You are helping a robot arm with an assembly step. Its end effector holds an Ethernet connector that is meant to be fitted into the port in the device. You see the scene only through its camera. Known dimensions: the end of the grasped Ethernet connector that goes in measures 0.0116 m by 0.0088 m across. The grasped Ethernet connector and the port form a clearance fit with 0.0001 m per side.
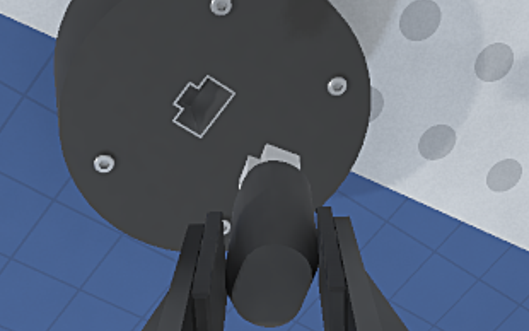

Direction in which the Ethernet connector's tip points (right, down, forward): [0.00, -0.34, 0.94]
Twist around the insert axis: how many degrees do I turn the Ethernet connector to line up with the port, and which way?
17°, clockwise
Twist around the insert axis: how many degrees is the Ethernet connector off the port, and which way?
17°, counterclockwise
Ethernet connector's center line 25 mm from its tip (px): (271, 221)
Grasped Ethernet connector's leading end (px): (271, 177)
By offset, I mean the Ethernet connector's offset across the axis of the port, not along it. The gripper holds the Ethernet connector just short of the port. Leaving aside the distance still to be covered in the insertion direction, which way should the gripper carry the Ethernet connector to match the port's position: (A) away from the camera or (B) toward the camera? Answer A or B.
B
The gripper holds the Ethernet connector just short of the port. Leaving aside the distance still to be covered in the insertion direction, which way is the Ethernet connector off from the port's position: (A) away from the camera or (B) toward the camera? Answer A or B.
A
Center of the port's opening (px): (203, 107)
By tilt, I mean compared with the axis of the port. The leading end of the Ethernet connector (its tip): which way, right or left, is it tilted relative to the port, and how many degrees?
Right, 8°
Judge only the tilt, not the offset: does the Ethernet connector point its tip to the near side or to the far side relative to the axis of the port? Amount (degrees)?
17° to the far side
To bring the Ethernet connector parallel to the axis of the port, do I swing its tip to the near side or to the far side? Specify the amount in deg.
17° to the near side
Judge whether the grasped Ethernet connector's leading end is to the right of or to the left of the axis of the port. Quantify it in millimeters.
7 mm right
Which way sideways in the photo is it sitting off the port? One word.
right
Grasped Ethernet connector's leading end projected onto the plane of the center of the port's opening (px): (240, 110)
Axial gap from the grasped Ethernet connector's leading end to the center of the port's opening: 29 mm
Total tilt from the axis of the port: 19°
